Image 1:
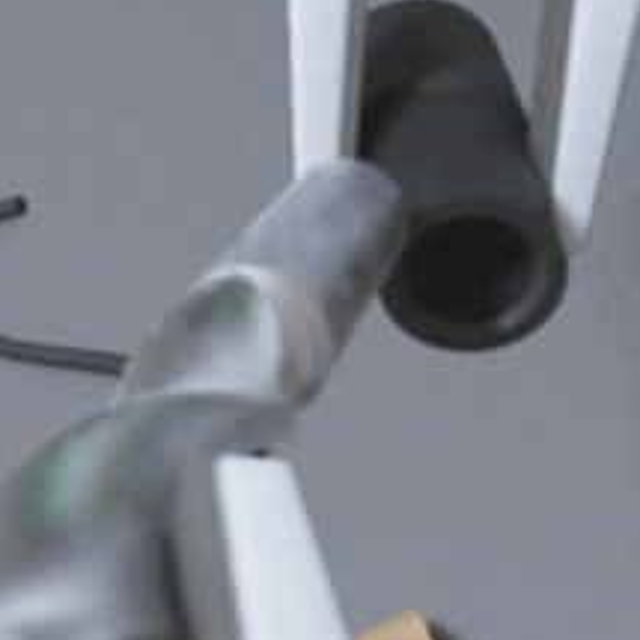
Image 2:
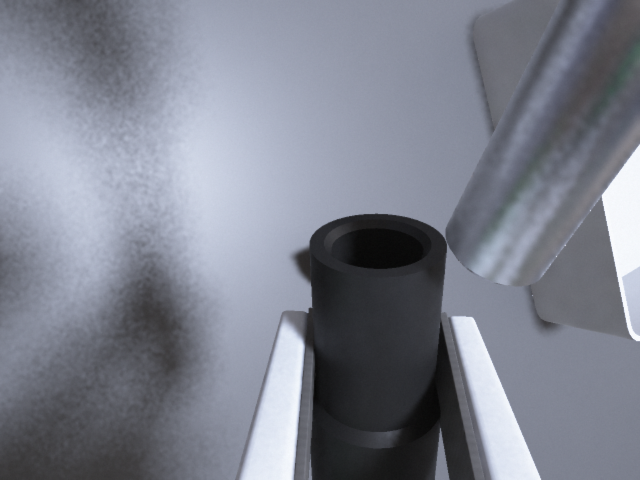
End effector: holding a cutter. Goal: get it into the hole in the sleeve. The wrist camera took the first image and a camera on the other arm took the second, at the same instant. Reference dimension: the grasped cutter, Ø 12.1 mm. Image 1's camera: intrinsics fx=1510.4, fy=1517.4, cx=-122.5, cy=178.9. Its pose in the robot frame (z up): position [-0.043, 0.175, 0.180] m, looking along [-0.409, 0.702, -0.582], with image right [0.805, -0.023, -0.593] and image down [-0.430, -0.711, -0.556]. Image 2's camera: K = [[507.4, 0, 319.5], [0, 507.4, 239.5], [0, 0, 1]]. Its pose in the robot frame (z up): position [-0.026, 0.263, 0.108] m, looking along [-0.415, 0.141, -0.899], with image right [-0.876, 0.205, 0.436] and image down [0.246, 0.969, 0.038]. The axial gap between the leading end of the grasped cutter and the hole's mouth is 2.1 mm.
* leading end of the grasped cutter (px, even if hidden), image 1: (346, 216)
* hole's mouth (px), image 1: (471, 277)
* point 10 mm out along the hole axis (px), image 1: (486, 331)
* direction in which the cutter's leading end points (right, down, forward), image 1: [0.44, -0.20, 0.88]
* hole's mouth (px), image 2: (377, 241)
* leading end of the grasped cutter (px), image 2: (490, 254)
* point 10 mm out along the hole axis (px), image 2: (378, 171)
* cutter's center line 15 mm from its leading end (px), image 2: (555, 148)
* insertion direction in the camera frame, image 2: [0.03, 0.89, 0.46]
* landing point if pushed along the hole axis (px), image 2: (488, 270)
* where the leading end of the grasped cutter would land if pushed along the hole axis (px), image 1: (345, 206)
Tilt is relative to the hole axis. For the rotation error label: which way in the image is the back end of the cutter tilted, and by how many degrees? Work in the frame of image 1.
Left, 10°
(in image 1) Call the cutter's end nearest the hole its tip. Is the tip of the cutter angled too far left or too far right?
Too far right
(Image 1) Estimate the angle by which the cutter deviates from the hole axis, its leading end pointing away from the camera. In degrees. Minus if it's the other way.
18
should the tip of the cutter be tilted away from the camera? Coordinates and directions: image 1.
no
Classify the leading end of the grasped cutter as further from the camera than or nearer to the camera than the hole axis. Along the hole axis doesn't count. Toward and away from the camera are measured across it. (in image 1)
nearer
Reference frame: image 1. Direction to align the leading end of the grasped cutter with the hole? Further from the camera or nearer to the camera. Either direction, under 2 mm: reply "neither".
further
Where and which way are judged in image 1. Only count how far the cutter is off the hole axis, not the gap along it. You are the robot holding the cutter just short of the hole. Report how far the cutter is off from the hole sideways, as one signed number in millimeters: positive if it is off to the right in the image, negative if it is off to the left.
-10.4 mm
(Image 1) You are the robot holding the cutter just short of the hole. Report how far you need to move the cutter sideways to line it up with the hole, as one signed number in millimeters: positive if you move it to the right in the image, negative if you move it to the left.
+10.4 mm
